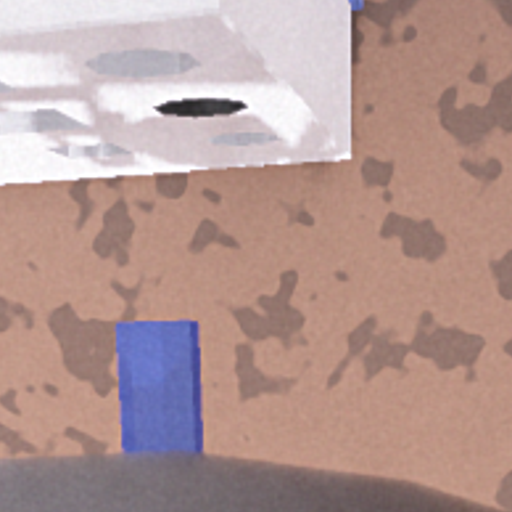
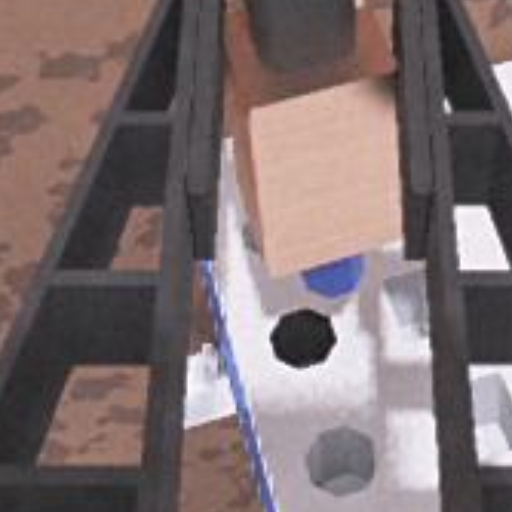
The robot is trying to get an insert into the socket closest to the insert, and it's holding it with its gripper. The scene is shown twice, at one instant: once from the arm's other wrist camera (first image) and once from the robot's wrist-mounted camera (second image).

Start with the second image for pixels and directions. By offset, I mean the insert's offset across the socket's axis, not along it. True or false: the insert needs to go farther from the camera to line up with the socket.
True

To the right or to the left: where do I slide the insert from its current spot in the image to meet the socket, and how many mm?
To the left, 5.7 mm

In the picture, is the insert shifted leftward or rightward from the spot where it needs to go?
It's shifted rightward.
